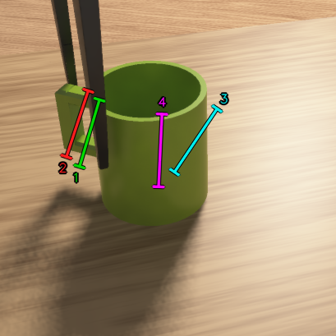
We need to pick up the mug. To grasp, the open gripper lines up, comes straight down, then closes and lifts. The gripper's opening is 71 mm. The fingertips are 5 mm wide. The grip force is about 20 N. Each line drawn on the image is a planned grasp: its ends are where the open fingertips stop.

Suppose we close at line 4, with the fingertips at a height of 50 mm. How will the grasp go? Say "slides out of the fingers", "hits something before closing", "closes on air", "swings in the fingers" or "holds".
holds
